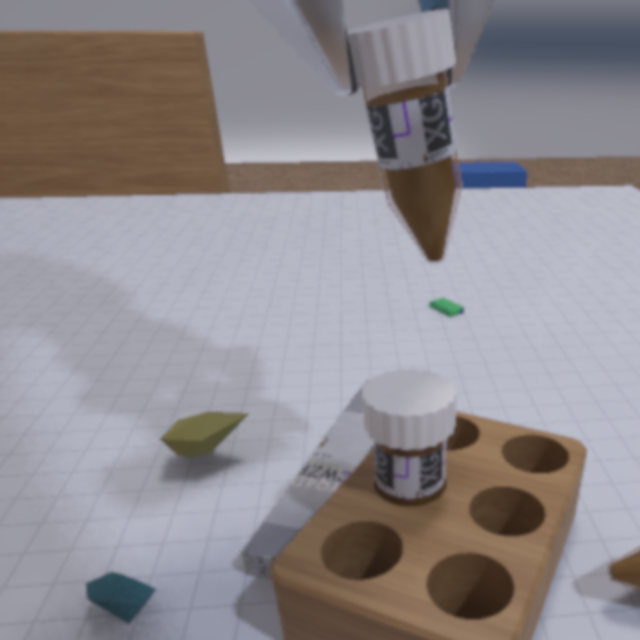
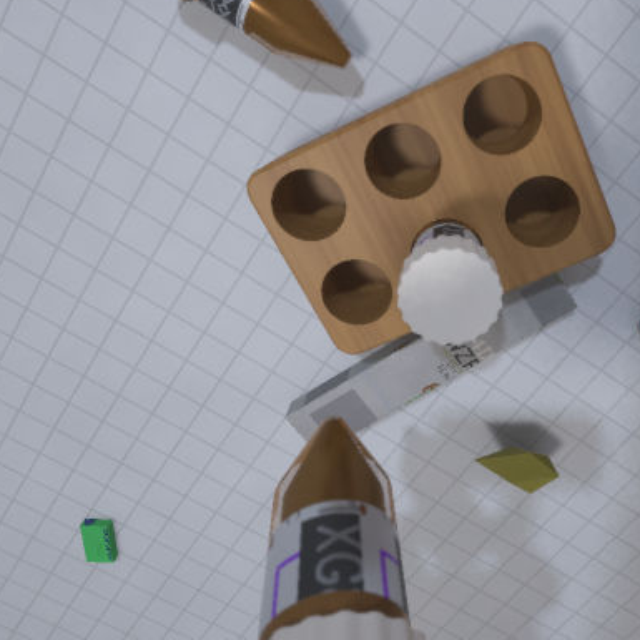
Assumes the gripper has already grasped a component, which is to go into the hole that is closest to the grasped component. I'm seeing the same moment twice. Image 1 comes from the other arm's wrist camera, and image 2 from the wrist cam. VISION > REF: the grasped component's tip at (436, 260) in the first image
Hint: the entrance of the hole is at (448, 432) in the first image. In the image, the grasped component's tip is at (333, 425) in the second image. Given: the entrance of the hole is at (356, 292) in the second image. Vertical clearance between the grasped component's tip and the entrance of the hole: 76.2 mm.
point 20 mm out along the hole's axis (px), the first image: (449, 392)
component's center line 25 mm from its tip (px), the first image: (423, 192)
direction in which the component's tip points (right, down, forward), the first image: [0.18, 0.78, 0.60]
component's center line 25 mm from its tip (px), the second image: (333, 501)
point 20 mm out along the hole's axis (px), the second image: (349, 315)
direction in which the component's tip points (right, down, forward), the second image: [-0.17, -0.38, 0.91]
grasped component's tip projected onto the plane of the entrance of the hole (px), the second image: (366, 305)
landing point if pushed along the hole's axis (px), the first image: (433, 429)

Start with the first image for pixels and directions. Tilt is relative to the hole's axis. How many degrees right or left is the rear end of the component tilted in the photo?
11° left.

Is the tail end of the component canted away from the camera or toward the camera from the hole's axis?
toward

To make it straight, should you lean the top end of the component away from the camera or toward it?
away

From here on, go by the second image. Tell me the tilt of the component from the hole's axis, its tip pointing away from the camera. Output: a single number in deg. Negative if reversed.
-1
